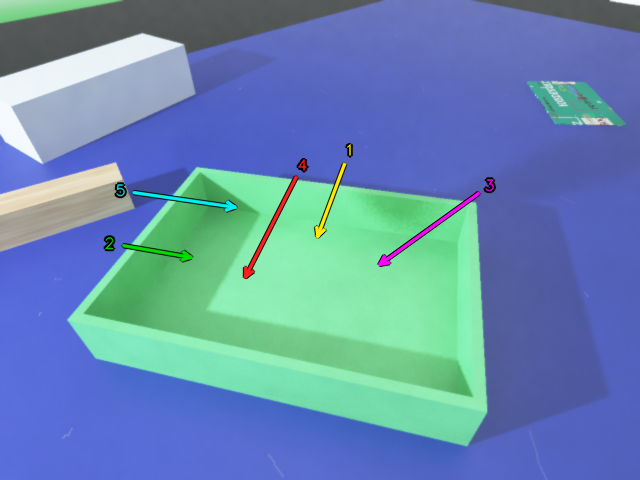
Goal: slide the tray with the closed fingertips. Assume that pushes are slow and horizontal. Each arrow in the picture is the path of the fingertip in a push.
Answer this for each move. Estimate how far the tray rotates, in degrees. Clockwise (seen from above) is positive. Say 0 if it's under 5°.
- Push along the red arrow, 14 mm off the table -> -29
